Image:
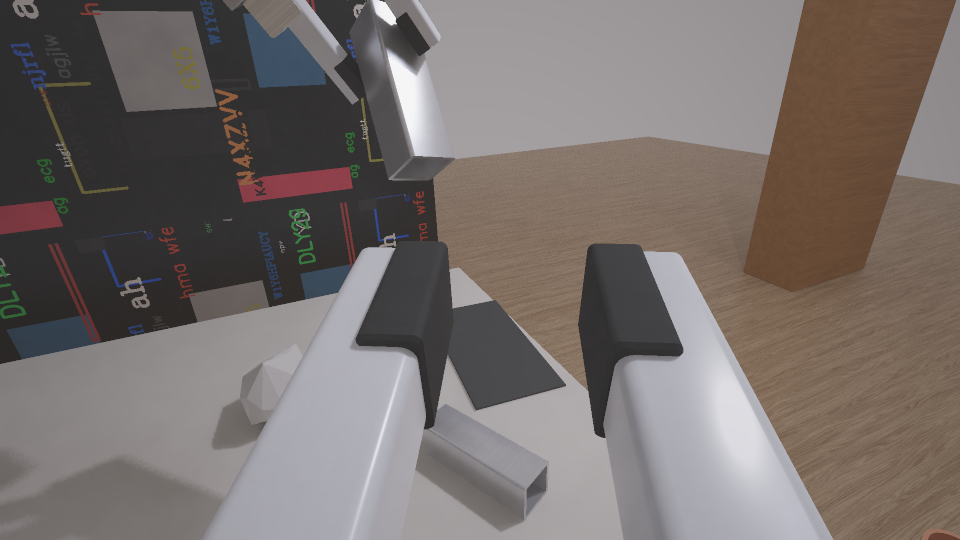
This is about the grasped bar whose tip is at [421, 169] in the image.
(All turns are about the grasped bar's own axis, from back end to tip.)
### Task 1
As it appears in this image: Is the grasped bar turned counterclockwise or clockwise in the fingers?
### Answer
Counterclockwise
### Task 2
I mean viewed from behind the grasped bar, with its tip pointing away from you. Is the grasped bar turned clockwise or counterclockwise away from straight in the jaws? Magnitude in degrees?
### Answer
Clockwise, 27.6°
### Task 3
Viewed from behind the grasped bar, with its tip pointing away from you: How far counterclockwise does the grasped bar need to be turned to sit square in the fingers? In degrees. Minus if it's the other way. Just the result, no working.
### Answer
+27.6
